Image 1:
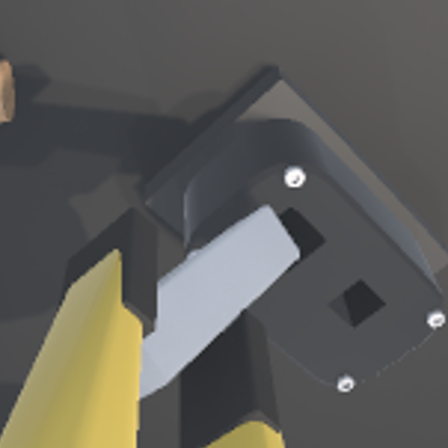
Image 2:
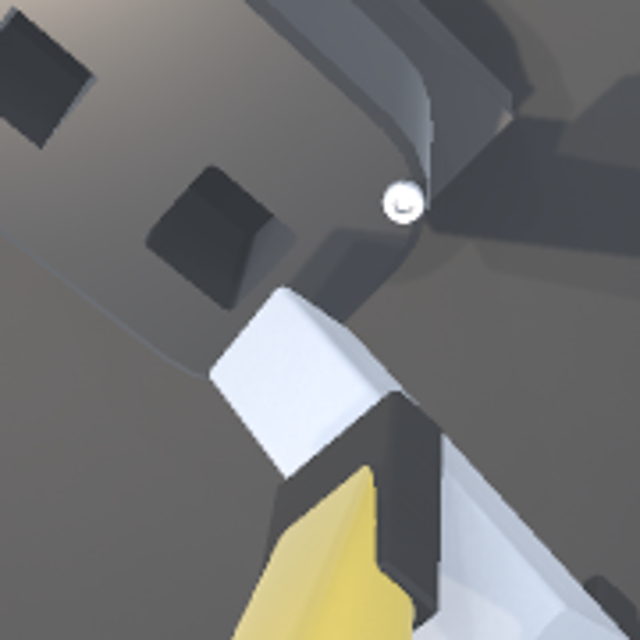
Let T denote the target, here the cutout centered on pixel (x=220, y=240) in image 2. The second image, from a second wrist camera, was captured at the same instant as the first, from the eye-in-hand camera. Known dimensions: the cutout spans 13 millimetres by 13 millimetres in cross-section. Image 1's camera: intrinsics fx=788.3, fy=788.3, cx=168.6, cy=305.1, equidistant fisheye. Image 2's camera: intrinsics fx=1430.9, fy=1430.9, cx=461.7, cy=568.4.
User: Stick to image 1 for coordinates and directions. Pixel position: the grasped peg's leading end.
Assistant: (262, 243)

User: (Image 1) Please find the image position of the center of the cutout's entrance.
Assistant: (288, 240)

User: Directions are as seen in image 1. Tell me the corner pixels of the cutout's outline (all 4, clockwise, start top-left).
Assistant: (248, 240), (291, 205), (327, 240), (285, 274)

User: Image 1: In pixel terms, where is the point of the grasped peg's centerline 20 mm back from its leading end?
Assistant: (218, 280)

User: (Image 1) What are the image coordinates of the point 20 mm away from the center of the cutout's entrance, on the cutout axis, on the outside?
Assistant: (300, 291)

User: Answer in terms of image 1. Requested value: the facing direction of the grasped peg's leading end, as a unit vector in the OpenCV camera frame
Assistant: [0.50, -0.41, 0.76]

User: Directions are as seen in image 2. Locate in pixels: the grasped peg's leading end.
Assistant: (283, 355)

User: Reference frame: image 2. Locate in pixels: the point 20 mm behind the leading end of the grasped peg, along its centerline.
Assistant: (369, 459)

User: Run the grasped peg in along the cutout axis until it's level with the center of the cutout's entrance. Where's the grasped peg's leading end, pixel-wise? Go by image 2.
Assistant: (295, 301)

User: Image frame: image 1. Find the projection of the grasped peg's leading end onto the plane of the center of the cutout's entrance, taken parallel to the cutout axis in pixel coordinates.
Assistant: (256, 211)

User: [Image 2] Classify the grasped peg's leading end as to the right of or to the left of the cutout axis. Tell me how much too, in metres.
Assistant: 0.0098 m right

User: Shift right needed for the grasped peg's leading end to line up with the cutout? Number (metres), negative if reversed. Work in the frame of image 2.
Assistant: -0.0098

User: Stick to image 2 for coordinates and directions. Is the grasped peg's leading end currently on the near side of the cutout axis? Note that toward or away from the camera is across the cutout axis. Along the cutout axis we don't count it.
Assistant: No

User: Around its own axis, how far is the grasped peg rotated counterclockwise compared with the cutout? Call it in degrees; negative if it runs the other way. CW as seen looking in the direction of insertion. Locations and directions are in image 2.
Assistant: -2.8

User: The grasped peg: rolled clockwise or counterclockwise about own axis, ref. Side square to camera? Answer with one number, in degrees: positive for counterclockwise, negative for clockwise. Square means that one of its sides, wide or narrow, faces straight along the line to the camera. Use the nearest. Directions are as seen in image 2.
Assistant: 13.9

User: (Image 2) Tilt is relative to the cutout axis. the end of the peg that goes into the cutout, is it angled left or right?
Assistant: left

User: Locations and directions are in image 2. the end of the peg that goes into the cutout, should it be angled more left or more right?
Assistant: right
